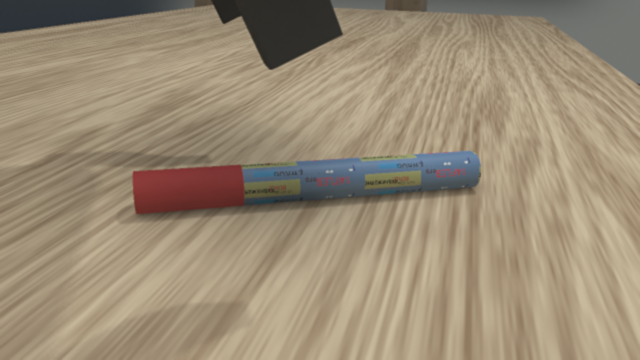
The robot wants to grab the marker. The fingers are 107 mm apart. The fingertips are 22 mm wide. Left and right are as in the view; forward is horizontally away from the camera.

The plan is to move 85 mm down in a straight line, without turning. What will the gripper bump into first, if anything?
The table
